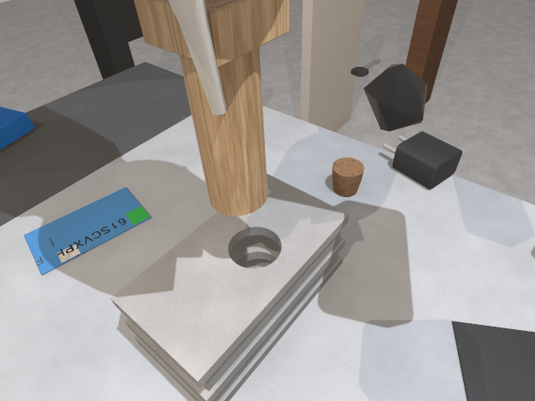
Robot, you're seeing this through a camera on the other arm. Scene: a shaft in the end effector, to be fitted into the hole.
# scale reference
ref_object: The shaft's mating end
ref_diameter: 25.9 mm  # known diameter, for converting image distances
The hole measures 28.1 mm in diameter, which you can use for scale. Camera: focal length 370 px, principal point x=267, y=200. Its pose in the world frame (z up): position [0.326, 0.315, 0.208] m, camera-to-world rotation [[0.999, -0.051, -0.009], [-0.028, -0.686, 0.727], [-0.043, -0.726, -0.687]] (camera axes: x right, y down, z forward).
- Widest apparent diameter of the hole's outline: 53 px
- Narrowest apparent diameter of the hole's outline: 41 px
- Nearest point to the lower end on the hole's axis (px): x=249, y=192
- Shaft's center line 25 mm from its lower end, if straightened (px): x=232, y=152
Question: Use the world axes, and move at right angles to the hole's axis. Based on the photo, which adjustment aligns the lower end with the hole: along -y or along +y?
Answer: +y
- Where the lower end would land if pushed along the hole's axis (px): x=246, y=252
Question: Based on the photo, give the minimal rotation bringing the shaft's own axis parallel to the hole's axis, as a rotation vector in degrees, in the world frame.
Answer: [0, 0, 0]
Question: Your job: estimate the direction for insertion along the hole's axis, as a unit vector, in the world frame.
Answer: [0.00, 0.00, -1.00]
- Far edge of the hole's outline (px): x=252, y=227
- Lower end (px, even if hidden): x=238, y=198
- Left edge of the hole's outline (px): x=228, y=249
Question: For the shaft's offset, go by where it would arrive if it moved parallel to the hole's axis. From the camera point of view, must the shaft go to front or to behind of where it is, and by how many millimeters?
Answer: To behind, 3 mm
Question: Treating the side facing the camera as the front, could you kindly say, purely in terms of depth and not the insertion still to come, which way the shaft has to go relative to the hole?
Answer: Toward the back
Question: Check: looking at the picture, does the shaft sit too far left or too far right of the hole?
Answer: Too far left
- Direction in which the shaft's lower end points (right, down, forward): [0.04, 0.73, 0.69]
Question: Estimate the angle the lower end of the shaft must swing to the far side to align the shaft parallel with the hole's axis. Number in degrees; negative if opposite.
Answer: 0
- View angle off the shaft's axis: 47 degrees
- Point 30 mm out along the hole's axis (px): x=250, y=205
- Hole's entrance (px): x=254, y=246
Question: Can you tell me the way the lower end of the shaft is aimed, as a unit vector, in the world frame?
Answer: [0.00, 0.00, -1.00]
